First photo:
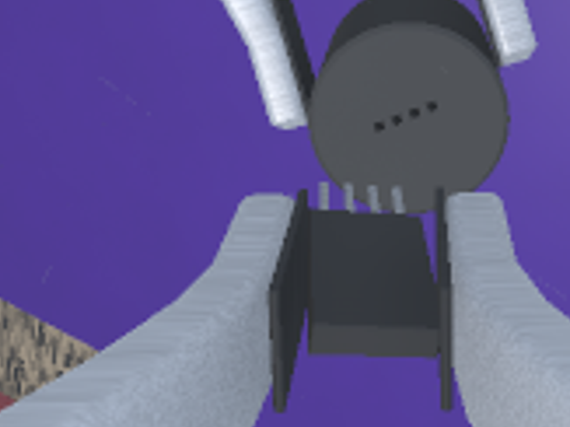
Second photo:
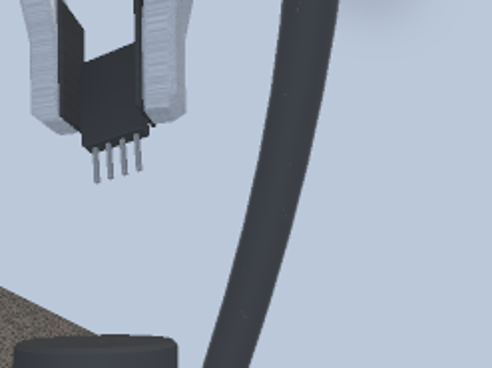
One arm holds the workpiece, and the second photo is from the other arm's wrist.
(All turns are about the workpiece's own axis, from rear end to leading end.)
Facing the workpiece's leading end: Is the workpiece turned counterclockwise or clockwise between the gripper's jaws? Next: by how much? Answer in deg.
Counterclockwise, 9.8°
